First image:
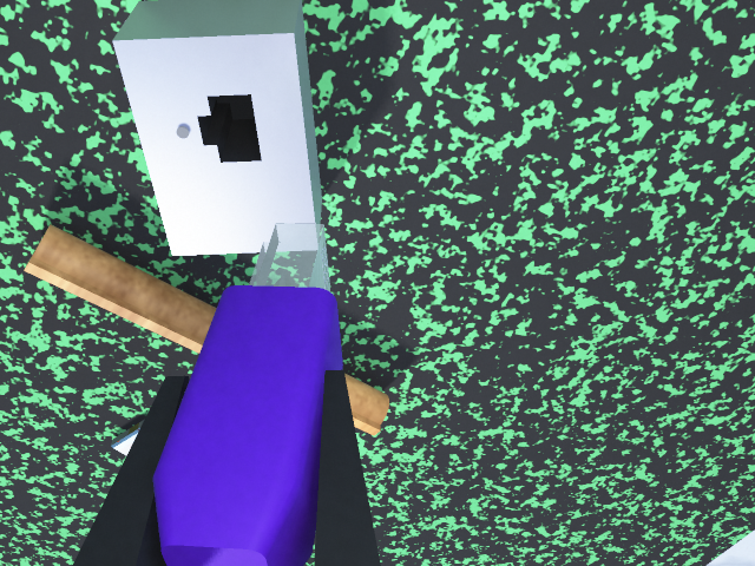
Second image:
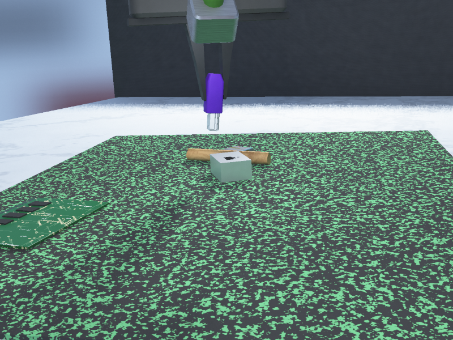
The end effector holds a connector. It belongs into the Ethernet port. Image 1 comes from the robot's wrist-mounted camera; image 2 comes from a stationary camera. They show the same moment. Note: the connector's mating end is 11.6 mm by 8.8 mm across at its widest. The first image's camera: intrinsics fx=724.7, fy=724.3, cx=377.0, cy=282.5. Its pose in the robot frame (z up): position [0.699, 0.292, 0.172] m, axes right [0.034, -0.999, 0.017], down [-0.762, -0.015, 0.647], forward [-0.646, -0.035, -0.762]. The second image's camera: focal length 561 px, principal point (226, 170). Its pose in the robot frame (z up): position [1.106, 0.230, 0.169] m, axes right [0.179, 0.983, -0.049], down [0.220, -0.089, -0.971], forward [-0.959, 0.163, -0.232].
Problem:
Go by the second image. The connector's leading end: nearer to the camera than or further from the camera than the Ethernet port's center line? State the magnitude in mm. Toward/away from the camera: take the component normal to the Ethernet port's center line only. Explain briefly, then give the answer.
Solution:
The second image: tip at (211, 130), Ethernet port at (228, 158)
The first image: tip at (304, 256), Ethernet port at (235, 129)
Let g be the gap along the axis, d the offset away from the second image's camera, and s the offset to the right in the second image
s ≈ -13.2 mm
In the second image it looks 24.9 mm out along the axis: 0.98 g + 0.21 d = 24.9
In the first image it looks 14.0 mm out along the axis: 0.5 g + 0.86 d + 0.14 s = 14.0
Solving: g = 24.5 mm, d = 4.2 mm
=> further, 4.2 mm
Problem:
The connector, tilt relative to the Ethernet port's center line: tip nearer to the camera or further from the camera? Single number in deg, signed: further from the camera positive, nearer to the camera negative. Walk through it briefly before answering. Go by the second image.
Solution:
If it were straight, the connector would be seen about 81° from end-on
It's seen about 82° from end-on
Its rear end leans 82 - 81 = 1° further from the camera, so its tip points nearer to the camera
=> -1
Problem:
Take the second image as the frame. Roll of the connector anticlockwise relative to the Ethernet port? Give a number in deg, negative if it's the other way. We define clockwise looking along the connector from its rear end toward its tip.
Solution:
0
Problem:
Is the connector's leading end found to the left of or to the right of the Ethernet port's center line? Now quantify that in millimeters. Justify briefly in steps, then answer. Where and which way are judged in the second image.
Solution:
Tip at (211, 130), Ethernet port at (228, 158)
Gap along the axis ≈ 24.6 mm
Pushed straight in, it lands at (213, 158)
Its miss has a component of 15.3 px to the left
Scale that way ≈ 1.16 px/mm
Offset = 15.3 / 1.16 = 13.2 mm
=> left, 13.2 mm
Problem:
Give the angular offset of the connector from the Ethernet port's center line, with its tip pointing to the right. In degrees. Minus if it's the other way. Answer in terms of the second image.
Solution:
-6
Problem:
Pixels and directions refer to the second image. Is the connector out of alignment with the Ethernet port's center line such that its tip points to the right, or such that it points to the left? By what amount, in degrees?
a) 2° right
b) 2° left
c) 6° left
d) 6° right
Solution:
c
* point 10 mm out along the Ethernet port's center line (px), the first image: (226, 161)
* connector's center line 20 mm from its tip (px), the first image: (277, 358)
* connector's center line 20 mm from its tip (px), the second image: (213, 106)
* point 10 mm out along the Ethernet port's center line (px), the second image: (228, 146)
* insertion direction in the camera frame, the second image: [0.05, 0.97, 0.23]
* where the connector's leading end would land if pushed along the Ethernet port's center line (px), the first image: (313, 164)
